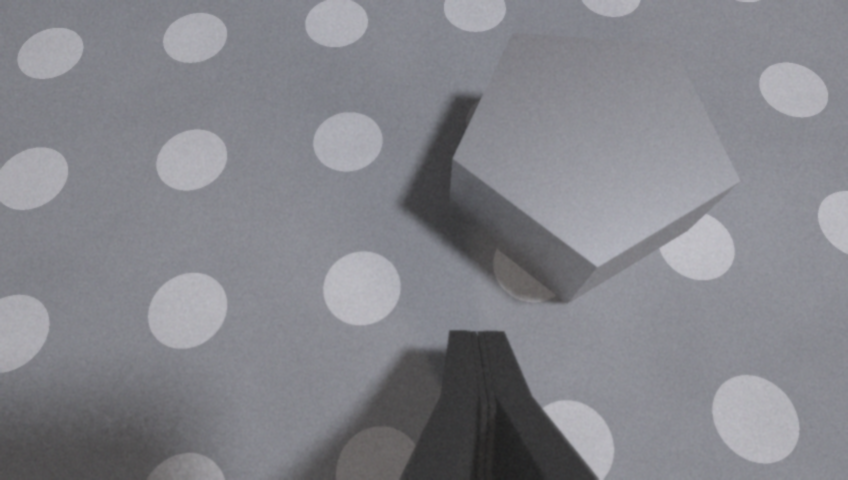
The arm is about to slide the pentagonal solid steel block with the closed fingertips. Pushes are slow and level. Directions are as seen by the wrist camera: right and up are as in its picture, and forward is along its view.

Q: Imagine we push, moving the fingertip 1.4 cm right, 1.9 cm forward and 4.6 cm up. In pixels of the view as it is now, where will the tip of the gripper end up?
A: (525, 176)

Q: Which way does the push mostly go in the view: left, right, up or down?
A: up

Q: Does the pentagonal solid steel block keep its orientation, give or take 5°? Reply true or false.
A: false
